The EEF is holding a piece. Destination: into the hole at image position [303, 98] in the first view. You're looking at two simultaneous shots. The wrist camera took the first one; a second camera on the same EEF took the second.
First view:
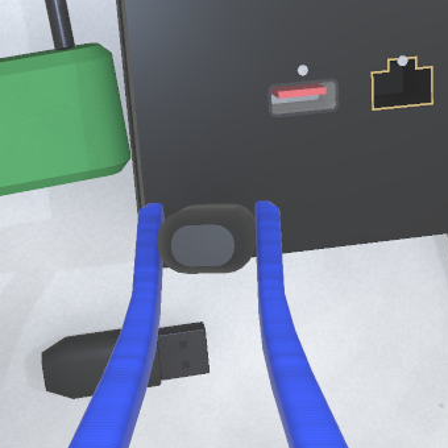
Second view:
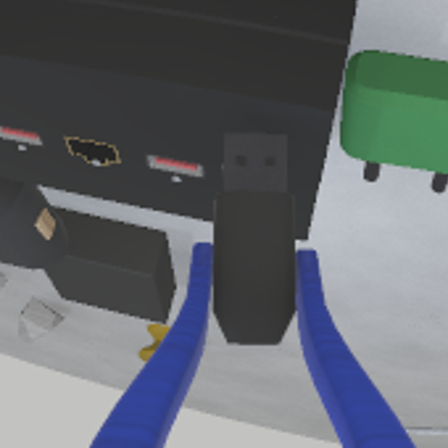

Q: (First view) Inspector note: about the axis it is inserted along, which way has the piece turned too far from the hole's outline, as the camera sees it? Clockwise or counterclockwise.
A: clockwise

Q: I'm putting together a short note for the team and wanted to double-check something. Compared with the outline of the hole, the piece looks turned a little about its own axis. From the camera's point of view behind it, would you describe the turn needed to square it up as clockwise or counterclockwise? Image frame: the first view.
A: Counterclockwise

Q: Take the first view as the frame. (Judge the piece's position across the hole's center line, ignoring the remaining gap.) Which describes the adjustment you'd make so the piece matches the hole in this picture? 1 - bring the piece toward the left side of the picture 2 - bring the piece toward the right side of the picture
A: 2

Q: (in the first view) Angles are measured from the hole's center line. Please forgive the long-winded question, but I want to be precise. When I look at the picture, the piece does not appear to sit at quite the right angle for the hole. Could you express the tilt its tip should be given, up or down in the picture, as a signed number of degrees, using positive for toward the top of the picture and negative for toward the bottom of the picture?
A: +13°

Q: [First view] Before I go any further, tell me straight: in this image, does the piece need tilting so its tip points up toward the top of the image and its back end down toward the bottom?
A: Yes

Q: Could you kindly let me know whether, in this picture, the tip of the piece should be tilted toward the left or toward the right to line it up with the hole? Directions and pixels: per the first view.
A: The tip should be tilted toward the left.

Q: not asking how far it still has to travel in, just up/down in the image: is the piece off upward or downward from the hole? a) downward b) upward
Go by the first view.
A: a

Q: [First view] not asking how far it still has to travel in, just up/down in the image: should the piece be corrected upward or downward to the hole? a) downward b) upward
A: b
